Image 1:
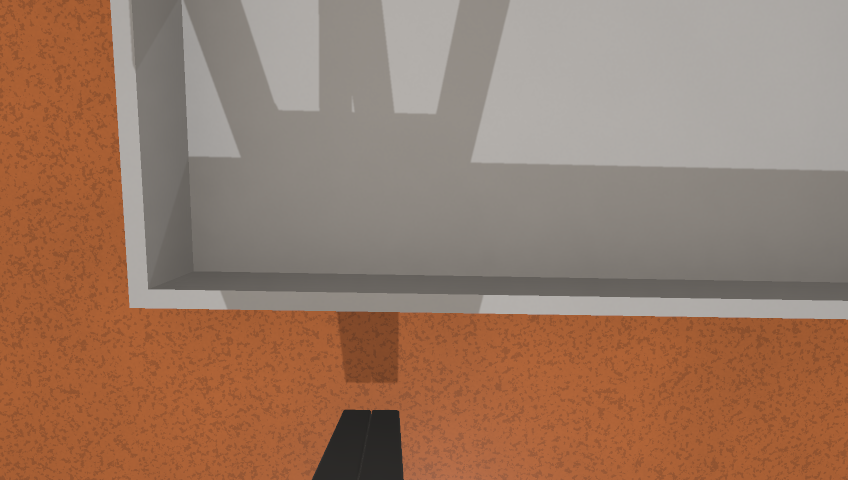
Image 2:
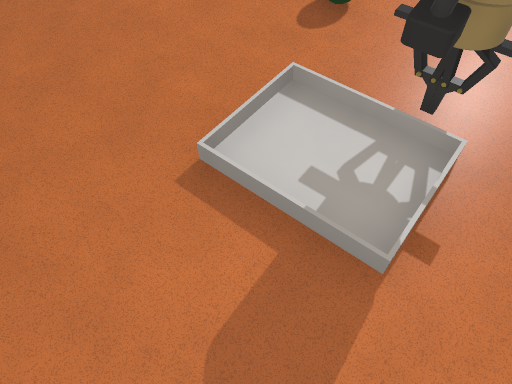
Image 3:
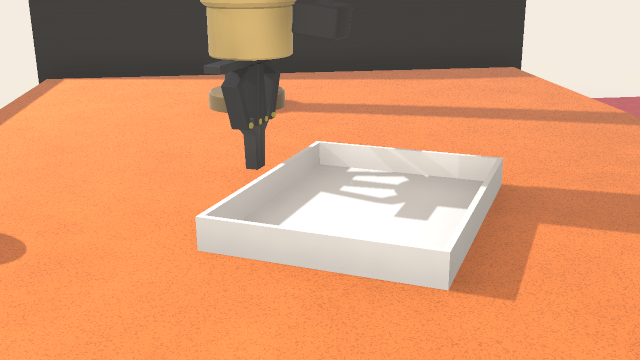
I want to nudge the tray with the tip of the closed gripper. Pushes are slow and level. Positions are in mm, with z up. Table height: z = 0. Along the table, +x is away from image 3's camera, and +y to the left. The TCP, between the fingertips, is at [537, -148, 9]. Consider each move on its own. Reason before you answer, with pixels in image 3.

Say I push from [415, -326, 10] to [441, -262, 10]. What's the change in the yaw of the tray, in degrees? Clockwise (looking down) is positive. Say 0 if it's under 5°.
Center of mass: [367, 206]
Path: [517, 217] to [411, 204]
Looking along the push, its line passes 1 mm right of the center of mass.
That leaves almost no lever to turn it.
Answer: 0

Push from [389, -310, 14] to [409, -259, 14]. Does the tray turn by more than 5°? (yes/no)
Center of mass: [367, 206]
Path: [503, 227] to [414, 216]
Looking along the push, its line passes 29 mm left of the center of mass.
Pushing on the left turns it clockwise.
Answer: yes

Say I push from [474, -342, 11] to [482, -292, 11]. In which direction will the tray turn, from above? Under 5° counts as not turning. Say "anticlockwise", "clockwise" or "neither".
Center of mass: [367, 206]
Path: [519, 187] to [446, 184]
Looking along the push, its line passes 40 mm right of the center of mass.
Pushing on the right turns it counterclockwise.
Answer: anticlockwise

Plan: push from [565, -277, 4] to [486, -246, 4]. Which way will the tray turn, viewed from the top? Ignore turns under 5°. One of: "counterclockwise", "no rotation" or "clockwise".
Center of mass: [367, 206]
Path: [411, 162] to [383, 191]
The line of the push goes through the center of mass.
That leaves almost no lever to turn it.
Answer: no rotation

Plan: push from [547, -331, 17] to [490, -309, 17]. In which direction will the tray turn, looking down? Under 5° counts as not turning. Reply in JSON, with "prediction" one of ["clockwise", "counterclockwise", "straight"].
Center of mass: [367, 206]
Path: [482, 151] to [468, 172]
Looking along the push, its line passes 56 mm left of the center of mass.
Pushing on the left turns it clockwise.
Answer: {"prediction": "clockwise"}
